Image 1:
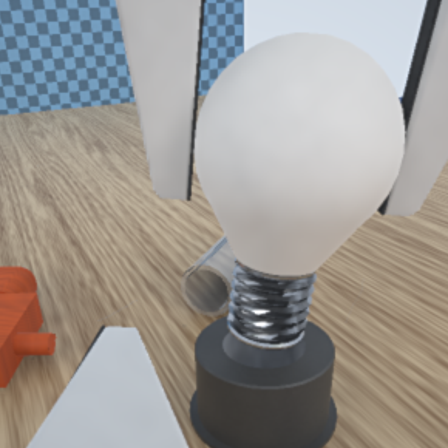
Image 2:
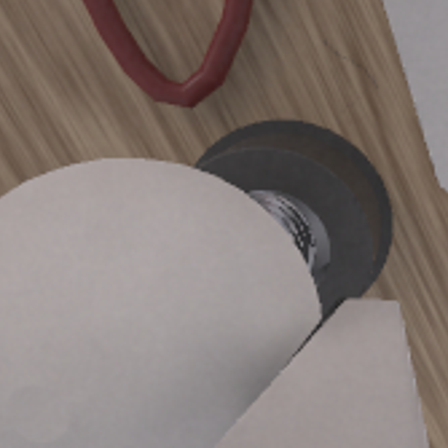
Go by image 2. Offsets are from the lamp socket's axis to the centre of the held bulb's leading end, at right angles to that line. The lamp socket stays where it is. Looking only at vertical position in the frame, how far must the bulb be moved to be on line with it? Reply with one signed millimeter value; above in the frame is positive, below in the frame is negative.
-2 mm
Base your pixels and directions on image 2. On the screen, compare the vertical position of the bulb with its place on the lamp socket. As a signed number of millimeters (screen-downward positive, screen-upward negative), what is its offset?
-2 mm
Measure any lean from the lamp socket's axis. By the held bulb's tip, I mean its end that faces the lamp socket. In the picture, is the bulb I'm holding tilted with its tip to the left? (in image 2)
No
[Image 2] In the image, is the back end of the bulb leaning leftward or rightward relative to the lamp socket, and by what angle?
Leftward, 7°
